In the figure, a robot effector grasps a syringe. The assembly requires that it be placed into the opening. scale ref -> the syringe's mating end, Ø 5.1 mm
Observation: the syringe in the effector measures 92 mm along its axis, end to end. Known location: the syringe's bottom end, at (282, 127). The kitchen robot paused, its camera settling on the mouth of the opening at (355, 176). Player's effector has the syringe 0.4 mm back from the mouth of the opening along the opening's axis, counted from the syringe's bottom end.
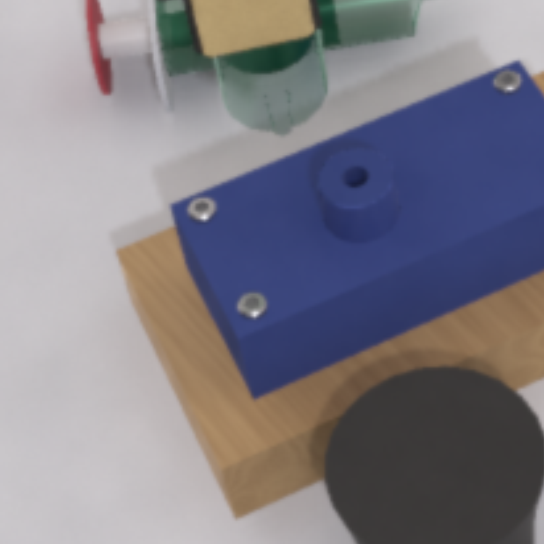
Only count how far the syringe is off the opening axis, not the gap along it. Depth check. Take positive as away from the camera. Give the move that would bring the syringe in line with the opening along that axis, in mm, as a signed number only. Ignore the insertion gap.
-17
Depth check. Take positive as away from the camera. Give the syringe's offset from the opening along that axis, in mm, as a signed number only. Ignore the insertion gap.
+17
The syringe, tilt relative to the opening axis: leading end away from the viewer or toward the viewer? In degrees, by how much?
Away, 7°
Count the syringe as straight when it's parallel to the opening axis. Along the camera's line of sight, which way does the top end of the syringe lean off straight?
Toward the camera
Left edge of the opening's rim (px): (342, 179)
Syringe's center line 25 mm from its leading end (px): (269, 58)
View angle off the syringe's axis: 35°
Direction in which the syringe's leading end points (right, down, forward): [0.03, 0.61, 0.79]
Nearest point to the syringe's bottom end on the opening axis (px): (355, 175)
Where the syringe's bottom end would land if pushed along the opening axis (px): (282, 128)
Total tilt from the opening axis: 7°
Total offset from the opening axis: 21 mm
